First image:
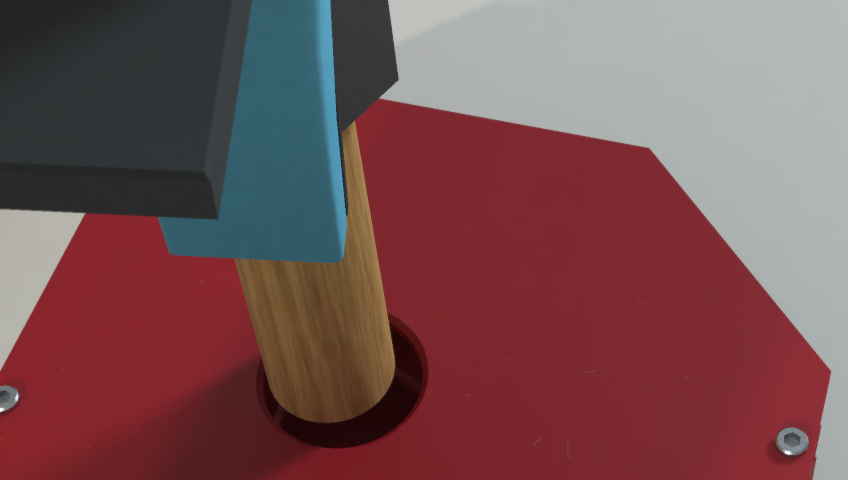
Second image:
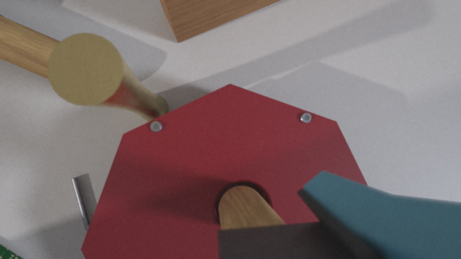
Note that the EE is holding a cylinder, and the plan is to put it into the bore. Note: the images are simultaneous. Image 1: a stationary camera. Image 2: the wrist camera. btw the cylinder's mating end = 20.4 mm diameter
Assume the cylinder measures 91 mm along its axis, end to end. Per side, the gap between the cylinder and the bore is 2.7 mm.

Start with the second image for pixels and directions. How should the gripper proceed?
It's lined up and straight, so guide it straight in.
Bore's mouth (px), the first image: [341, 375]
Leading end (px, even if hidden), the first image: [332, 374]
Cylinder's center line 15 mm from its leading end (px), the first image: [320, 321]
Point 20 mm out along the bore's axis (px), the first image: [326, 303]
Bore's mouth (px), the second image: [242, 209]
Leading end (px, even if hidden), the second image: [240, 207]
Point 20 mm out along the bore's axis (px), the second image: [248, 222]
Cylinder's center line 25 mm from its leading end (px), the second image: [248, 223]
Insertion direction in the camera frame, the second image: [-0.07, 0.04, 1.00]
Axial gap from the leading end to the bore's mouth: 0.2 mm
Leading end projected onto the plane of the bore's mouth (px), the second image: [240, 207]
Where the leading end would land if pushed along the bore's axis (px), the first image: [332, 375]
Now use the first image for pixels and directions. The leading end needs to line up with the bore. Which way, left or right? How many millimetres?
Right, 1.4 mm
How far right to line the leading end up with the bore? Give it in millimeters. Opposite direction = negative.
1.4
